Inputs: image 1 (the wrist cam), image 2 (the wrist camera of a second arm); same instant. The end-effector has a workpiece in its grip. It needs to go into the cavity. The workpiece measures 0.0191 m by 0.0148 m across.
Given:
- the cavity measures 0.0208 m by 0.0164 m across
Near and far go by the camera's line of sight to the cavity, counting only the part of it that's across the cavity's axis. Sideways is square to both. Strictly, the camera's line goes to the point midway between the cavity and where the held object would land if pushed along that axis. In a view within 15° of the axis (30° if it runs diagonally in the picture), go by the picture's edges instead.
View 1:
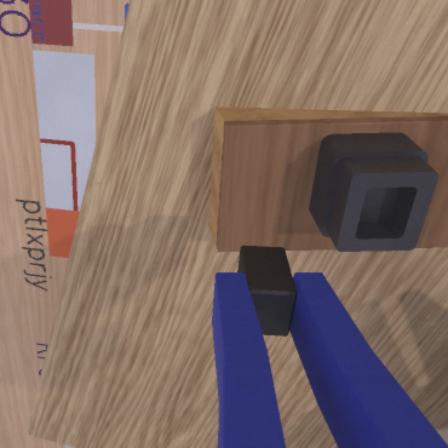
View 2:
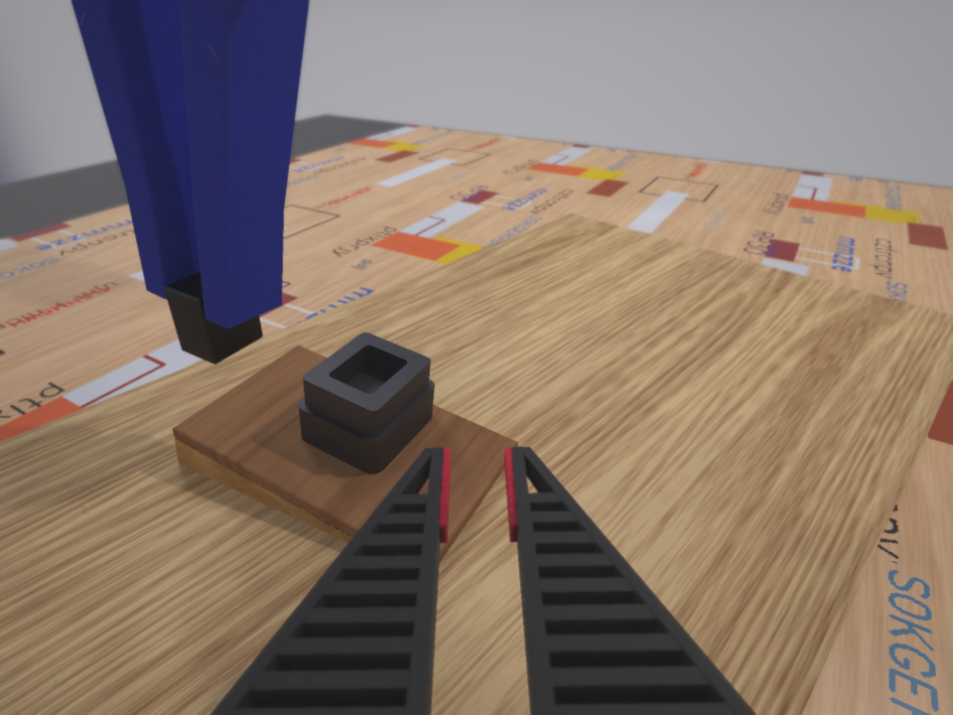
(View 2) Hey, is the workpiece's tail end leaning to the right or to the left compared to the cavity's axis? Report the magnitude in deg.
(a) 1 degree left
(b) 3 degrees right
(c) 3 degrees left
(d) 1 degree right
c
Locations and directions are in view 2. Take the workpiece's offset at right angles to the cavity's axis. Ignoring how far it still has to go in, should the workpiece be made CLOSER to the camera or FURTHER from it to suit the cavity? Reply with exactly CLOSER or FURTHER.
CLOSER
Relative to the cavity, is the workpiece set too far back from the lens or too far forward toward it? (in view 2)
Too far back from the lens, 15 mm.
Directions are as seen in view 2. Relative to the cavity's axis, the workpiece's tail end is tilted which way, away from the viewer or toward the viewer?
away
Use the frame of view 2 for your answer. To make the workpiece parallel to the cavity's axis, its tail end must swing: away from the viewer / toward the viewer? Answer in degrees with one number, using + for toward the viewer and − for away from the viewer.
3
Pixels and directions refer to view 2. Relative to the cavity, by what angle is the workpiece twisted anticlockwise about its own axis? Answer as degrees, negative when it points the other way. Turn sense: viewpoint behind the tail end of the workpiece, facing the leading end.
-1
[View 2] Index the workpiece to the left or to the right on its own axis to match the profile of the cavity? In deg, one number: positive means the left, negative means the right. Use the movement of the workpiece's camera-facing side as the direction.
-1
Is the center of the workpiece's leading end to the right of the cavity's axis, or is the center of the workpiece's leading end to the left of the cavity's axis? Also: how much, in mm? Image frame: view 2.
42 mm left
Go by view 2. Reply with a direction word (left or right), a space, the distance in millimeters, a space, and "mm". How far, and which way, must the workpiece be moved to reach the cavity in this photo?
right 42 mm
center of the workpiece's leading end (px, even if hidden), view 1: (259, 266)
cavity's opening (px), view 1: (385, 213)
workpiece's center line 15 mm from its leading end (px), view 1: (265, 298)
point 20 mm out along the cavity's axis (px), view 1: (416, 254)
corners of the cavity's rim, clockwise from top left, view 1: (367, 188), (418, 186), (402, 238), (354, 239)
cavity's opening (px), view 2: (369, 368)
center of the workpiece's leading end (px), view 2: (223, 344)
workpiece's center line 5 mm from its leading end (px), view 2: (220, 330)
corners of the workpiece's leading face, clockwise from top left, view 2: (185, 351), (231, 326), (261, 338), (215, 364)
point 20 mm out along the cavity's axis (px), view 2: (369, 314)
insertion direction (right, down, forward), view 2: [-0.11, 0.81, 0.58]
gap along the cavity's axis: 3 mm
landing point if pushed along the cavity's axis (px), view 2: (225, 352)
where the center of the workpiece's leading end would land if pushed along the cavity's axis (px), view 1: (257, 260)
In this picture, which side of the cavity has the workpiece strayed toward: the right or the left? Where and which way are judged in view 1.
It has strayed toward the left.
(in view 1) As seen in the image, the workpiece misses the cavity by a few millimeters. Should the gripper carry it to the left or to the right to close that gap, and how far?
To the right, 45 mm
